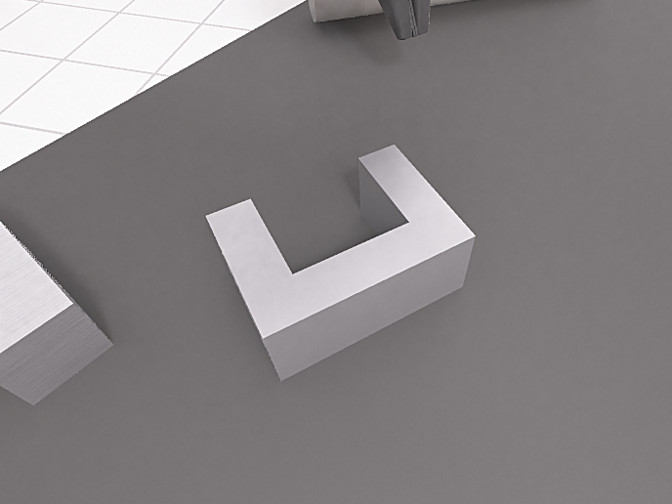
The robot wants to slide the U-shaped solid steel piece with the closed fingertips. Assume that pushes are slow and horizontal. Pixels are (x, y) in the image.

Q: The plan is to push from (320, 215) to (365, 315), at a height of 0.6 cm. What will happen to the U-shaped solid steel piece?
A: It slides along with almost no turn.
